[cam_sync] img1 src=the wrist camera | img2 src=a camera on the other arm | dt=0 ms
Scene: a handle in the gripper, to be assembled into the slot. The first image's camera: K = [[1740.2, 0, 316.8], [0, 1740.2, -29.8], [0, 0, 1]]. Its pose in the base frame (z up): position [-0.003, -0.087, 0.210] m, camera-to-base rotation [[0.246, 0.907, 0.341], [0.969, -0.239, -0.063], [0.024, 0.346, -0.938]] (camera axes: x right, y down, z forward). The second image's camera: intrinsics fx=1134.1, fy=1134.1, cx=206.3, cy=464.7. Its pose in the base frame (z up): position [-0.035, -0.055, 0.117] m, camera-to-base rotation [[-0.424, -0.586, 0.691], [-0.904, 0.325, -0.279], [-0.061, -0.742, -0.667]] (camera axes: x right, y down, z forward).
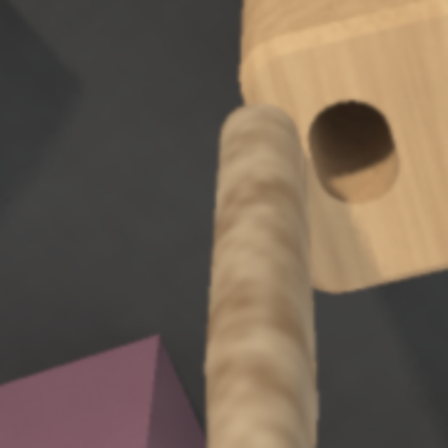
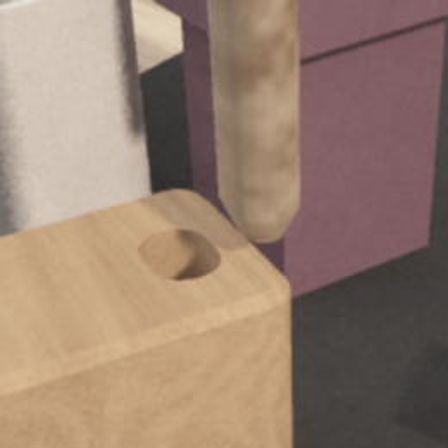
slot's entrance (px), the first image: (353, 152)
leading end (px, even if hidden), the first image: (264, 136)
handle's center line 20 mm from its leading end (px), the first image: (263, 230)
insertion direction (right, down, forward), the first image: [-0.02, -0.35, 0.94]
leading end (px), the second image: (260, 228)
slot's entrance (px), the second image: (179, 254)
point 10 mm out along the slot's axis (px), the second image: (173, 180)
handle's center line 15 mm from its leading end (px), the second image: (256, 109)
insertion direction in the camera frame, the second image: [0.06, 0.74, 0.67]
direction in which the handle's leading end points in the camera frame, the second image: [0.06, 0.74, 0.67]
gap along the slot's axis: 4.2 mm
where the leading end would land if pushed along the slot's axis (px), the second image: (261, 259)
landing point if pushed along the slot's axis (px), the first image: (264, 119)

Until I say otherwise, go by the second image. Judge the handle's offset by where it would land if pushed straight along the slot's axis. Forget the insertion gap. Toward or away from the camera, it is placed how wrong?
Too much toward the camera

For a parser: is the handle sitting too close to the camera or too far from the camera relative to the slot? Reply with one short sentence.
It is too close to the camera.

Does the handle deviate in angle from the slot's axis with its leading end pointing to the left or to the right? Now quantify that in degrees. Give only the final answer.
0°

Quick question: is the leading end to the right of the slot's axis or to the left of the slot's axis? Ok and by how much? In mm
10.0 mm right

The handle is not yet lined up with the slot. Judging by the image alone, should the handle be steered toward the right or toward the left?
Toward the left
